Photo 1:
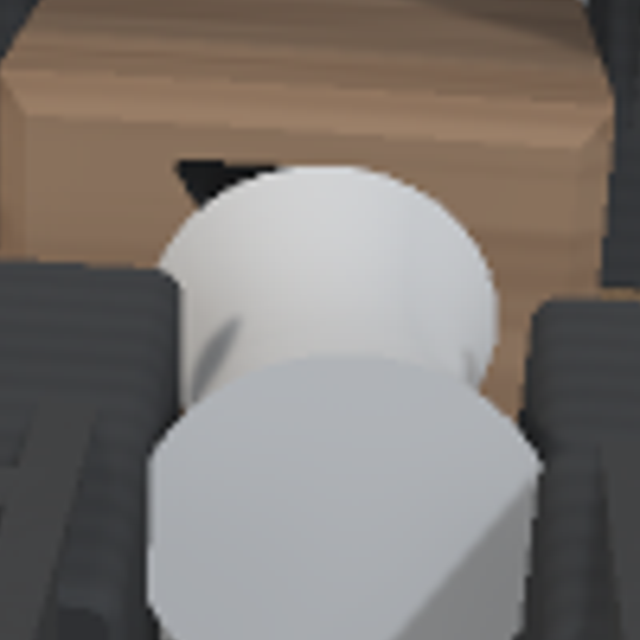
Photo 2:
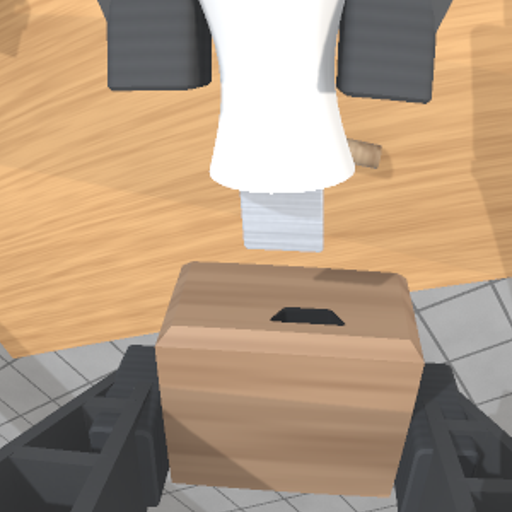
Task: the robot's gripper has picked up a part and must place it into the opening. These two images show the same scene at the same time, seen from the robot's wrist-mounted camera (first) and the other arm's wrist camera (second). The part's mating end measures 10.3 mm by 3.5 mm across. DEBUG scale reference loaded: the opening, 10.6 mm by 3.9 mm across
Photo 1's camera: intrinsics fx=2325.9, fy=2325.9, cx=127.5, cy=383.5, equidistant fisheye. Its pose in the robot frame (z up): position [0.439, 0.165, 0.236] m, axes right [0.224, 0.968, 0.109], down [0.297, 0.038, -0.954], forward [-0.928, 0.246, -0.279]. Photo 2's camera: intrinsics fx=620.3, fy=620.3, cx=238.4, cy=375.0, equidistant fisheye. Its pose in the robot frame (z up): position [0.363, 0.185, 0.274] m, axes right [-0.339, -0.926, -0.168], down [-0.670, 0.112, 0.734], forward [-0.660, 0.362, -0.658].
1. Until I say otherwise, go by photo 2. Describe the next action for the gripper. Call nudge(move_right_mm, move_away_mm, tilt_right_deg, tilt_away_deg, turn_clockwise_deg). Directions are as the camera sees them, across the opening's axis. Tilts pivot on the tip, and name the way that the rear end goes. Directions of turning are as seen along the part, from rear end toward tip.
nudge(3.6, 1.1, 4, -1, -7)
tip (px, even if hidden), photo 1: (315, 247)
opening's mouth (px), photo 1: (261, 194)
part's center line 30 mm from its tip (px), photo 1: (340, 491)
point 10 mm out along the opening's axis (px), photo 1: (251, 249)
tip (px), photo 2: (285, 244)
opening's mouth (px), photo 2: (307, 315)
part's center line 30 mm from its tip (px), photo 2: (273, 10)
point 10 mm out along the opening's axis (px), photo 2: (312, 254)
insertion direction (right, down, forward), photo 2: [0.01, 0.76, 0.65]
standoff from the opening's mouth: 11.9 mm
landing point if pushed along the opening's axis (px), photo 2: (282, 318)
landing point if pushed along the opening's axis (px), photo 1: (322, 181)
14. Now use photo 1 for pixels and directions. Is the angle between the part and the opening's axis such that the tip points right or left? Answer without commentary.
left
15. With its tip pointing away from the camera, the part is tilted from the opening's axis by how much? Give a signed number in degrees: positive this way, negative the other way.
-1
